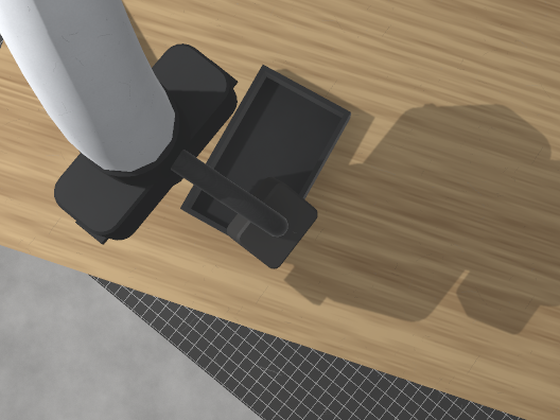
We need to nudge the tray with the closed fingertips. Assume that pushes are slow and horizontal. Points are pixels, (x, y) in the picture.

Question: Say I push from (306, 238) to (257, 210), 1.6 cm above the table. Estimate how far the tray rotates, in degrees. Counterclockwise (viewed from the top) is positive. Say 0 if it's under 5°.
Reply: -19
